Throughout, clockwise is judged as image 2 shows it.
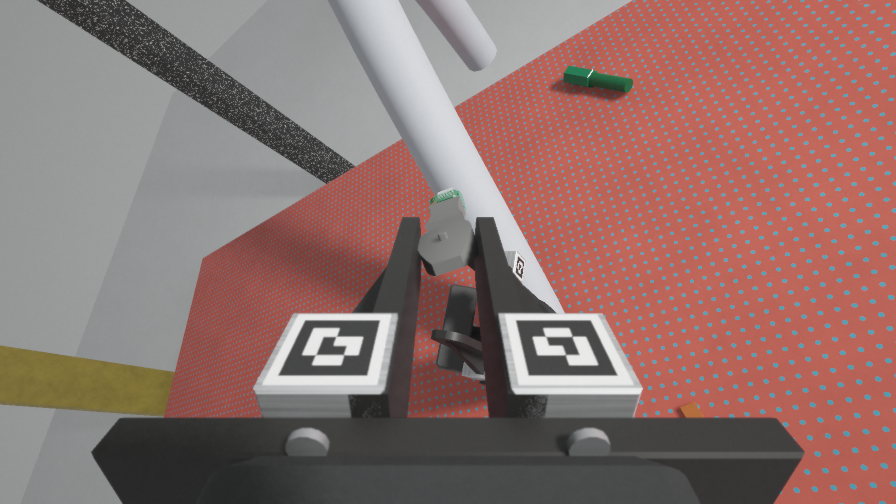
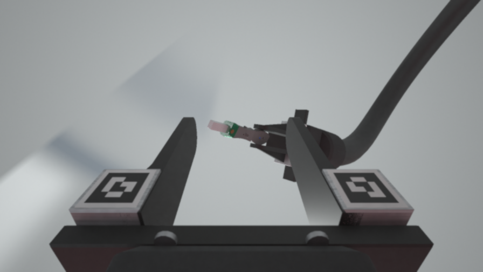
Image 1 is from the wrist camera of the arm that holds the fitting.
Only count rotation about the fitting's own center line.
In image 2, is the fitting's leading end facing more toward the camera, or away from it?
Toward

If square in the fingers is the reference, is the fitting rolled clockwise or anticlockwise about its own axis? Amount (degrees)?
19° clockwise

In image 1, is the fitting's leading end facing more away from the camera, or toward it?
Away

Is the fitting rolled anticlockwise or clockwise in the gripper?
Clockwise
